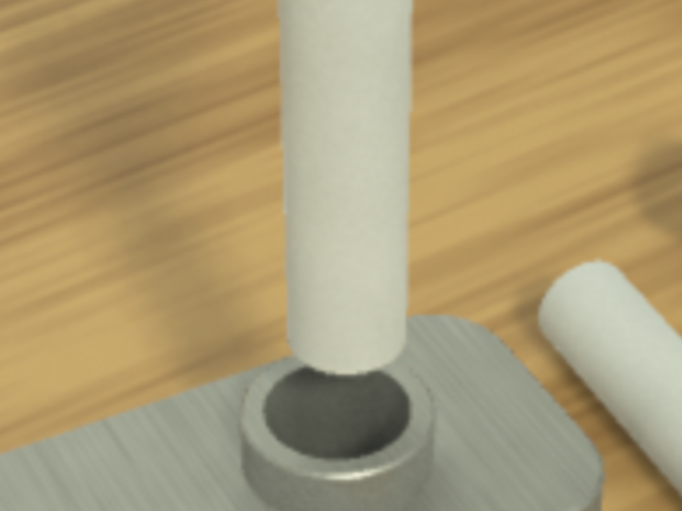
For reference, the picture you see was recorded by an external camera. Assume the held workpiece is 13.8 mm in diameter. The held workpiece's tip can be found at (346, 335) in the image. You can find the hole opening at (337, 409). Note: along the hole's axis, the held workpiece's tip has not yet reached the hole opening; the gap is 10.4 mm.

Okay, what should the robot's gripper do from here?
It's lined up and straight, so slide it straight in.
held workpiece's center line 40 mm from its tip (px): (345, 41)
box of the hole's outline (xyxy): [263, 361, 411, 459]
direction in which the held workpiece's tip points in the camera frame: [0.01, 0.72, 0.70]
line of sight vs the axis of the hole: 48.5°
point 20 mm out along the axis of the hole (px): (336, 277)
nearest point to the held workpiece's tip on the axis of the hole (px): (336, 342)
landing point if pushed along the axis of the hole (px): (346, 402)
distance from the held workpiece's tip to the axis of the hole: 1.7 mm
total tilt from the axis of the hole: 0.0°
